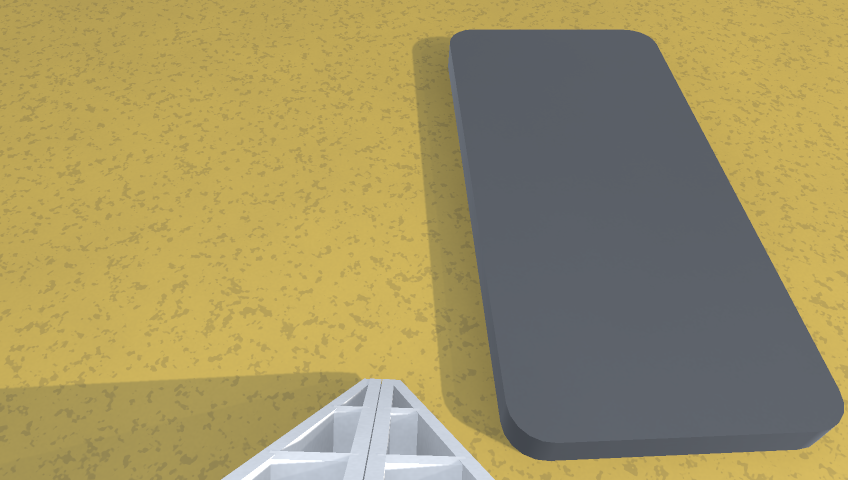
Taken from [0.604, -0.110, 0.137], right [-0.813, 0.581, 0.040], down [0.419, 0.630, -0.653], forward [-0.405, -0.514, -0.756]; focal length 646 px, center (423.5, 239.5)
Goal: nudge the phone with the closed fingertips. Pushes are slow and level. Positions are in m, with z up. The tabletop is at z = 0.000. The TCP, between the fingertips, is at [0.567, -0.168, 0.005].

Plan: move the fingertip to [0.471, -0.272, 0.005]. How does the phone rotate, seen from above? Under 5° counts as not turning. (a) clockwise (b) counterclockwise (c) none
c

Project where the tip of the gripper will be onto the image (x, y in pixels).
[447, 45]

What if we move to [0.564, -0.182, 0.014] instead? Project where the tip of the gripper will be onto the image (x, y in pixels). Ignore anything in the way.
[361, 320]

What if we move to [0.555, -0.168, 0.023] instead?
[431, 322]
